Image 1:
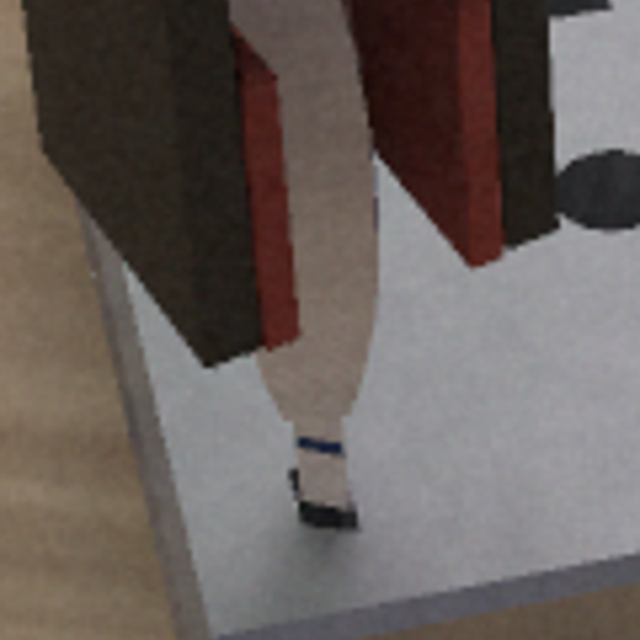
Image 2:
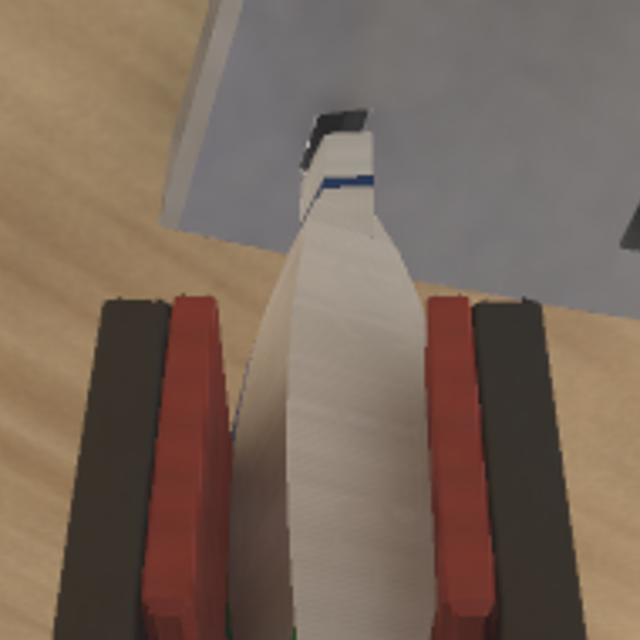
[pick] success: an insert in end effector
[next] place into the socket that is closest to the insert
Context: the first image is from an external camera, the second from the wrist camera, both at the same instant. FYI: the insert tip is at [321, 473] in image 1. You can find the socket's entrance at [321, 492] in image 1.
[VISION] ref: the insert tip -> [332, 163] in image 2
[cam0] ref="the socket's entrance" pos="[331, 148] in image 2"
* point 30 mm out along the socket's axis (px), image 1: [283, 68]
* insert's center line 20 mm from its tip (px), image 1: [297, 195]
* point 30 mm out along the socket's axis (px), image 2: [328, 557]
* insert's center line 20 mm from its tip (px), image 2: [330, 419]
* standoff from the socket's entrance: 1 mm
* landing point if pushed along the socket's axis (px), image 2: [333, 148]
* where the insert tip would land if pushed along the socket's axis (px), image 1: [323, 491]

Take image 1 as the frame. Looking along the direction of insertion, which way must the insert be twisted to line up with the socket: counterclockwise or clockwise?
counterclockwise

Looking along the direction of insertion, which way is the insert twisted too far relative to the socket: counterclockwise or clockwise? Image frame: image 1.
clockwise

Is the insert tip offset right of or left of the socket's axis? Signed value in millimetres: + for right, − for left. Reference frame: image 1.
0
